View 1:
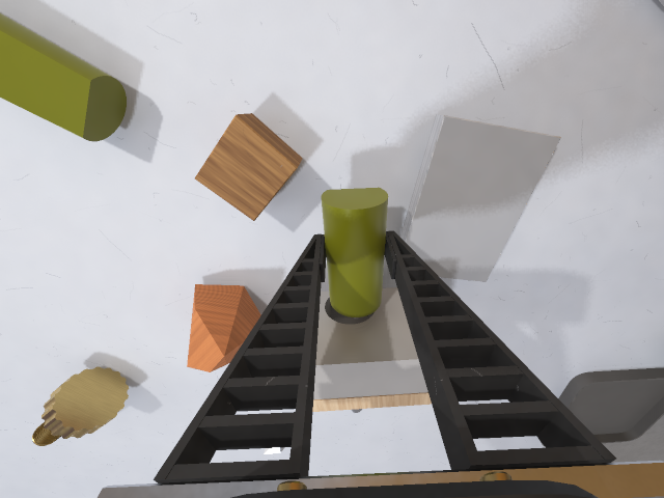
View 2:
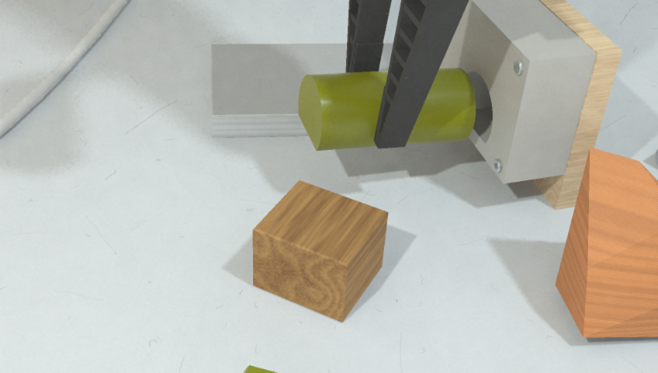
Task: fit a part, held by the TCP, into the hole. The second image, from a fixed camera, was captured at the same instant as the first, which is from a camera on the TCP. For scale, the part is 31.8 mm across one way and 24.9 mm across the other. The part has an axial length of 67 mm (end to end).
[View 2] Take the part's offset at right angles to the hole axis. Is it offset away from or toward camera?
Away

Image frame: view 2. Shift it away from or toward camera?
Toward

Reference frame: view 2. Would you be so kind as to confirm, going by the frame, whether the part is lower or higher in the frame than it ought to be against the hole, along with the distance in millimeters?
Higher, 2.5 mm

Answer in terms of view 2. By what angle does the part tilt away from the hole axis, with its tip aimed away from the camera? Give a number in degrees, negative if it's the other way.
3

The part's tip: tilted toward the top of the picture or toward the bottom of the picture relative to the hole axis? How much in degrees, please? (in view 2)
3° down
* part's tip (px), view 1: [355, 297]
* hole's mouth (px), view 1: [350, 305]
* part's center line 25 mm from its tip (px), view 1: [355, 265]
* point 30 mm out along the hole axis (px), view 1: [349, 265]
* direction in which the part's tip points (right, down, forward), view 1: [0.04, 0.84, 0.55]
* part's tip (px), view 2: [458, 105]
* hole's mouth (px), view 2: [475, 109]
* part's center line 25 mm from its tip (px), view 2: [404, 108]
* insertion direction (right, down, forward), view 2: [0.96, -0.14, 0.26]
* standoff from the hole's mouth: 6.7 mm
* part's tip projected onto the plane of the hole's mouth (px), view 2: [472, 103]
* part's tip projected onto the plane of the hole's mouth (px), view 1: [355, 305]

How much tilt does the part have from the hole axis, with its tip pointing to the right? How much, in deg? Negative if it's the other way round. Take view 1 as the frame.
0
